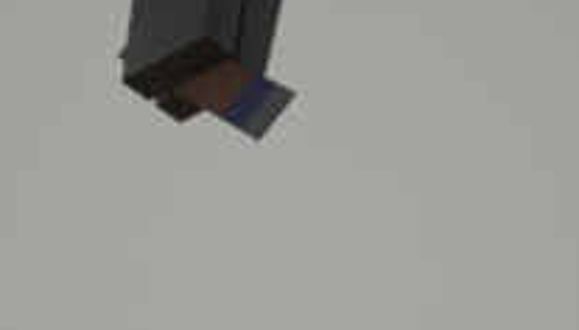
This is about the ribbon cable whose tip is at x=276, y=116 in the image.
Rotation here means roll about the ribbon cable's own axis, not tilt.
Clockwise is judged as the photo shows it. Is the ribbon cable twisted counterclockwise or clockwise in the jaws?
clockwise

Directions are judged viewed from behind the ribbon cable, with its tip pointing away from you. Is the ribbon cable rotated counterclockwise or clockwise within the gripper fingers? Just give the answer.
counterclockwise

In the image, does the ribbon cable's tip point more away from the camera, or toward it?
toward

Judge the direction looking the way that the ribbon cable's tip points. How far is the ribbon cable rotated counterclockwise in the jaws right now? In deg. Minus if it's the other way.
5

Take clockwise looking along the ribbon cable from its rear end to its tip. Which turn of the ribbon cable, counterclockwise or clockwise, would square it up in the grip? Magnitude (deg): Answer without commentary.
clockwise, 5°
